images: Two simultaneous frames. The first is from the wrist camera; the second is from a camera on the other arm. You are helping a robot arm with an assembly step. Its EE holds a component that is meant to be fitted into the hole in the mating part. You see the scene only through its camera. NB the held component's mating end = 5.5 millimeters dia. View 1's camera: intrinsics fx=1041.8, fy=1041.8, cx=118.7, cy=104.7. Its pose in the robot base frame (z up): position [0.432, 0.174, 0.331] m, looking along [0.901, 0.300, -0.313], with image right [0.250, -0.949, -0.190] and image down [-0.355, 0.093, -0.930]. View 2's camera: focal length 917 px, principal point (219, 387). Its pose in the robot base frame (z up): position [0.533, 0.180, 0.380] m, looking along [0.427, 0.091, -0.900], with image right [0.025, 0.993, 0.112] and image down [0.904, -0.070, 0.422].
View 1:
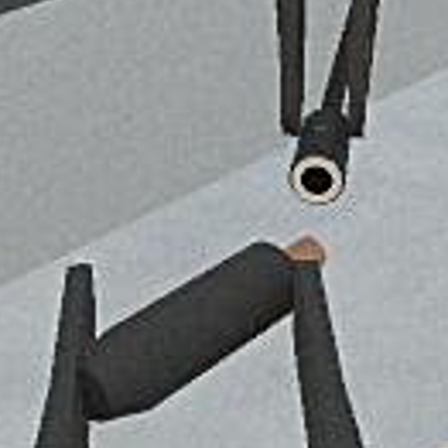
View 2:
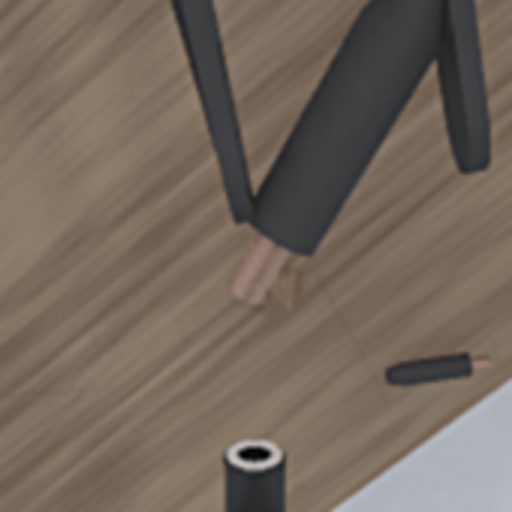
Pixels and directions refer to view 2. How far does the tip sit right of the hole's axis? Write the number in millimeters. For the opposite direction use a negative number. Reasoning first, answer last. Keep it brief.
Tip at (241, 297), hole at (254, 454)
Gap along the axis ≈ 26.9 mm
Pushed straight in, it lands at (243, 454)
Its miss has a component of 10.9 px left
Scale that way ≈ 6.2 px/mm
Offset = 10.9 / 6.2 = 1.8 mm
=> -1.8
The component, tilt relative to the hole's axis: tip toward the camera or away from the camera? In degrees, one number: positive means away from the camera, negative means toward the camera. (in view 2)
0
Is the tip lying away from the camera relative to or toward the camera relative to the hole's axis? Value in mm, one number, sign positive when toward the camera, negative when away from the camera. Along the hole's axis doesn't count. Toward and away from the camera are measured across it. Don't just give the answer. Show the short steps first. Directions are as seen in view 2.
View 2: tip at (241, 297), hole at (254, 454)
View 1: tip at (314, 250), hole at (316, 180)
Let g be the gap along the axis, d the offset away from view 2's camera, and s the offset to the right in view 2
s ≈ -1.8 mm
In view 2 it looks 23.3 mm out along the axis: 0.87 g + 0.5 d = 23.3
In view 1 it looks 10.9 mm out along the axis: 0.42 g + 0.9 d + 0.15 s = 10.9
Solving: g = 26.8 mm, d = -0.1 mm
=> 0.1
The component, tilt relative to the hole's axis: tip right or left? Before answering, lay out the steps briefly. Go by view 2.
Tip at (241, 297)
30 mm back along its center line: (349, 115)
If it were straight, that would be at (238, 86)
The difference has a component of 111.7 px right
At about 7.43 px/mm, that's 111.7 / 7.43 = 15.0 mm
Its rear end leans asin(15.0 / 30) = 30° that way, so its tip points left
=> Left
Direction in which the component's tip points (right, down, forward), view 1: [0.70, -0.28, 0.66]
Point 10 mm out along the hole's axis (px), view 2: (254, 398)
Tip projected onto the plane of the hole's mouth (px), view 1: (326, 180)
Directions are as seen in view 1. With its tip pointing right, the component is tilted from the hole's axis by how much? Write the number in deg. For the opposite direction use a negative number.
30
